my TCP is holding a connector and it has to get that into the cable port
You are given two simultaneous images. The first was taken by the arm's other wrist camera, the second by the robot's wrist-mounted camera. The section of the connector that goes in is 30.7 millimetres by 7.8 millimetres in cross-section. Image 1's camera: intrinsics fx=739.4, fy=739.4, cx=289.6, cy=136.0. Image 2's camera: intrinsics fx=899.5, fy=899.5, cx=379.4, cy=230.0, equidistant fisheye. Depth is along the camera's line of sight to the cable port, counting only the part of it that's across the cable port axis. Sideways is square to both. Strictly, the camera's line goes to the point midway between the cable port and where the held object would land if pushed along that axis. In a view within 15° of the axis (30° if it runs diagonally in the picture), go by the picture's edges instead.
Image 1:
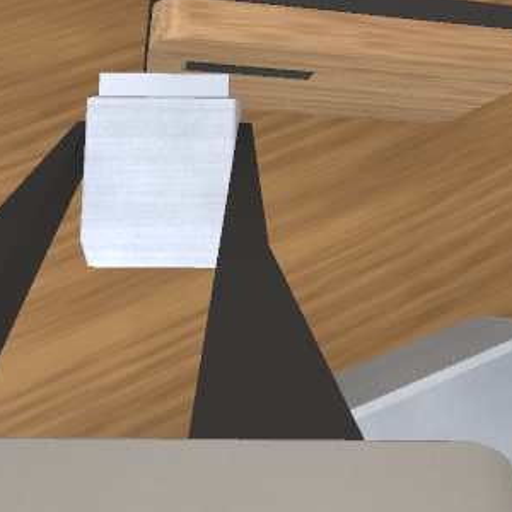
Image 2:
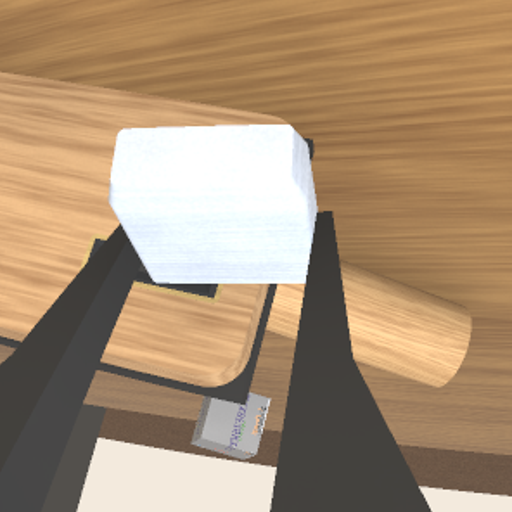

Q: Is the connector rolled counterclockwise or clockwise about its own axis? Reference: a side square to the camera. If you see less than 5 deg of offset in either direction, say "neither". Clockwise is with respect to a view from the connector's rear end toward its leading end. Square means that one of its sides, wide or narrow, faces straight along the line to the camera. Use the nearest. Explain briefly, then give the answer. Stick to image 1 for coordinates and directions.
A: Across its leading end, its midline runs from (103, 75) to (230, 77)
Square to the camera, that would run from (102, 73) to (230, 79)
So it's rolled about 10° counterclockwise
Final answer: Counterclockwise

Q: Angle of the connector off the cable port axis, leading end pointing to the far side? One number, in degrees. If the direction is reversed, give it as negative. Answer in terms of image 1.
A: -2

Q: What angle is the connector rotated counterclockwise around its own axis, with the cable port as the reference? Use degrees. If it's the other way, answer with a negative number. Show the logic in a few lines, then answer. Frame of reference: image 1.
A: Across its leading end, its midline runs from (103, 75) to (230, 77)
Matched to the cable port, that would run from (101, 72) to (229, 80)
So it's rolled about 12° counterclockwise
Final answer: 12

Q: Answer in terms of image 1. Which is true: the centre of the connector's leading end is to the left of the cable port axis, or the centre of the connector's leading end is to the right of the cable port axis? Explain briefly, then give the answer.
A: Leading end at (167, 76), cable port at (249, 70)
Gap along the axis ≈ 2.2 mm
Pushed straight in, it lands at (167, 67)
Its miss has a component of 82.4 px left
Scale that way ≈ 4.13 px/mm
Offset = 82.4 / 4.13 = 20.0 mm
Final answer: Left
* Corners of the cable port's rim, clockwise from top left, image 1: (187, 61), (315, 71), (307, 80), (184, 70)
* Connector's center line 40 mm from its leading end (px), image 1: (161, 242)
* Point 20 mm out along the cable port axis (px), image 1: (246, 151)
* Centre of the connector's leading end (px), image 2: (240, 267)
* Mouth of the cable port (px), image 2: (152, 267)
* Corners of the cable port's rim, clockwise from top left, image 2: (95, 238), (224, 264), (214, 298), (84, 270)
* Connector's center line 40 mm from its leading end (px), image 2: (206, 170)
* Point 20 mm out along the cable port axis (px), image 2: (130, 228)
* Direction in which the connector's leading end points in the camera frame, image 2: [0.01, 0.46, 0.89]
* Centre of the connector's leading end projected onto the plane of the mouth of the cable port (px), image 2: (242, 271)
